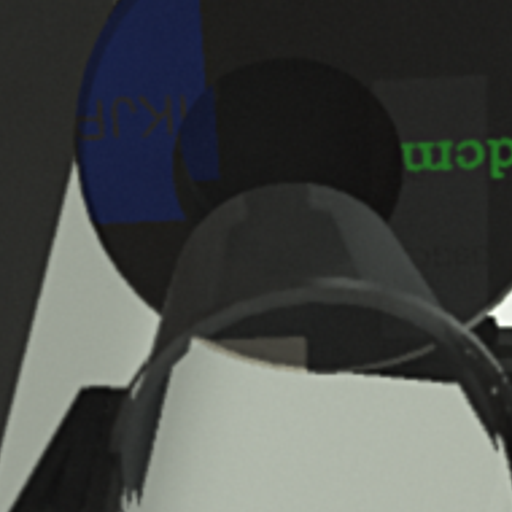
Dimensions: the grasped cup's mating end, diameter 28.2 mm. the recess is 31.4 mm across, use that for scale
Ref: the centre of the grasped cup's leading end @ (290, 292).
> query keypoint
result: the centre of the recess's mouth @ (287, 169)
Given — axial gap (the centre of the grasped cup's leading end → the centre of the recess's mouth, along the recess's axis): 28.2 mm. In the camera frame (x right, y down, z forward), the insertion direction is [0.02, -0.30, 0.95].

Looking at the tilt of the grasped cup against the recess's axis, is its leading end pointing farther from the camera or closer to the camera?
Closer

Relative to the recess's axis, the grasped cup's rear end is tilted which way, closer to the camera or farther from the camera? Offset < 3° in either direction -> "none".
none

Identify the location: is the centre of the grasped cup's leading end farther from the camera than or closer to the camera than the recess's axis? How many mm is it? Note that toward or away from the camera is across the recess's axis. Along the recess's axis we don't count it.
Farther, 5.8 mm

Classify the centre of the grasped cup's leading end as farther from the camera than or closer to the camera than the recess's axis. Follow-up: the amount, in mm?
Farther, 5.8 mm

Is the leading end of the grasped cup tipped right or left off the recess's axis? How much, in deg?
Left, 4°

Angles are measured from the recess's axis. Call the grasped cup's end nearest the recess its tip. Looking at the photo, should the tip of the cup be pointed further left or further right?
It should be pointed further right.

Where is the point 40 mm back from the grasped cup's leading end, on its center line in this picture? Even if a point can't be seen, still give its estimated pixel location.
(318, 477)

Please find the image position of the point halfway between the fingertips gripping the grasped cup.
(313, 402)
